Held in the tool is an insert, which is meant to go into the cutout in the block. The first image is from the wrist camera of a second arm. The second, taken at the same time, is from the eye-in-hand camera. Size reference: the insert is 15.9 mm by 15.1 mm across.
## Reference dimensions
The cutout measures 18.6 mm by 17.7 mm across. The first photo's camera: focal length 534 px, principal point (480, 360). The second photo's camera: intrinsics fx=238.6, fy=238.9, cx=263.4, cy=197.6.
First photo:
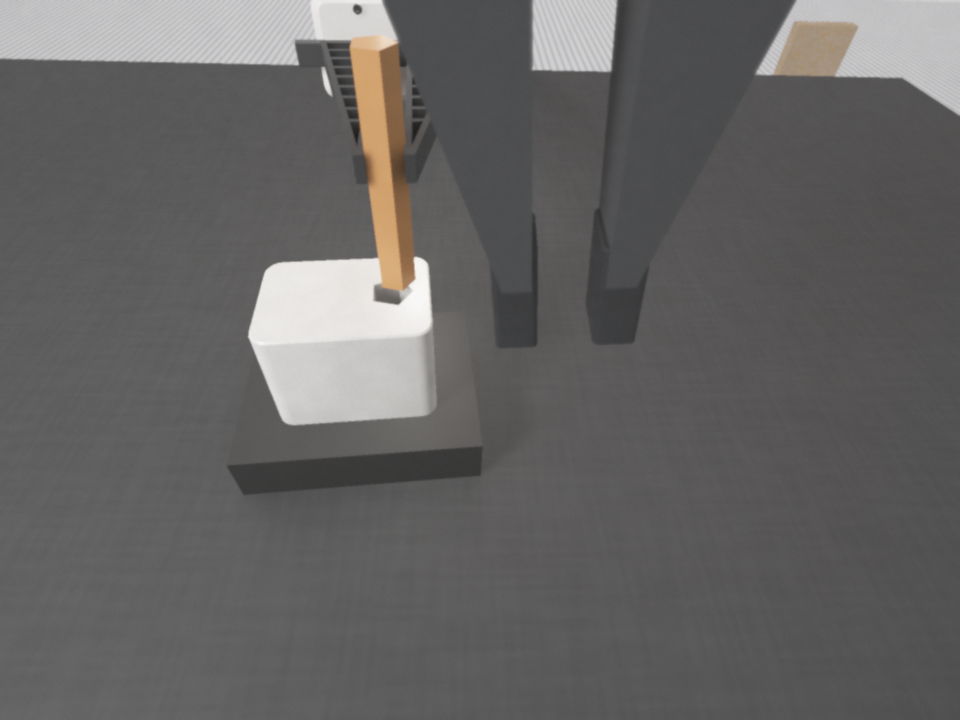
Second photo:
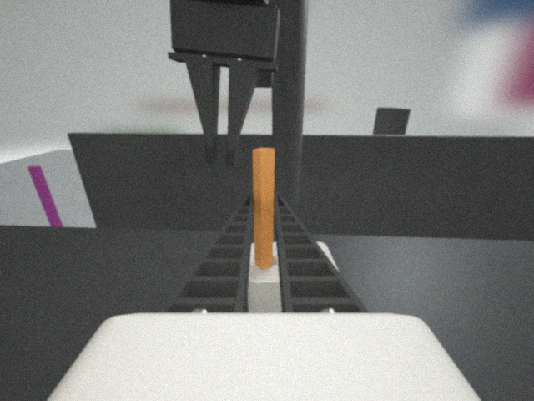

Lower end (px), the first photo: (397, 280)
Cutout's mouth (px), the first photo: (391, 291)
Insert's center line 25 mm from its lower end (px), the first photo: (392, 233)
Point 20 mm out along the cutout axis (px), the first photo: (387, 255)
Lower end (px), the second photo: (264, 263)
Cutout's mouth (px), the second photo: (267, 260)
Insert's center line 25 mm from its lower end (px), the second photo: (264, 238)
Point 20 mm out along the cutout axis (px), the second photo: (267, 241)
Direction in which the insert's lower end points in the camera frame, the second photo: [0.00, 0.92, 0.39]
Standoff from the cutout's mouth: 1.5 mm
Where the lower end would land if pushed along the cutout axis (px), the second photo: (264, 265)
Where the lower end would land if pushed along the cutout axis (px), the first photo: (397, 282)
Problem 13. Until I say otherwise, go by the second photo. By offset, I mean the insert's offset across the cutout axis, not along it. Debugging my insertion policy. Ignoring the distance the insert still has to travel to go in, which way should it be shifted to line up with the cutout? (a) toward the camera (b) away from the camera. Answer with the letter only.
b
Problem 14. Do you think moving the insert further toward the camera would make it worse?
Yes
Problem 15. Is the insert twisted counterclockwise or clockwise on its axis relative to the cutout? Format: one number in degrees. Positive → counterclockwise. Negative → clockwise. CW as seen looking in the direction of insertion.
-2
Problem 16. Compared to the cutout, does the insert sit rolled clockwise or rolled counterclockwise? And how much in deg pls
Clockwise, 2°
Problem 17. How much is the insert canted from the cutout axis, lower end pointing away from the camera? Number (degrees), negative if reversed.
0
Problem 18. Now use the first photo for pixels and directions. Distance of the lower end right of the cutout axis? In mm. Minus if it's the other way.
3.3
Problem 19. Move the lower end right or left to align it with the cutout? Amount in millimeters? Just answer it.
Left, 3.3 mm
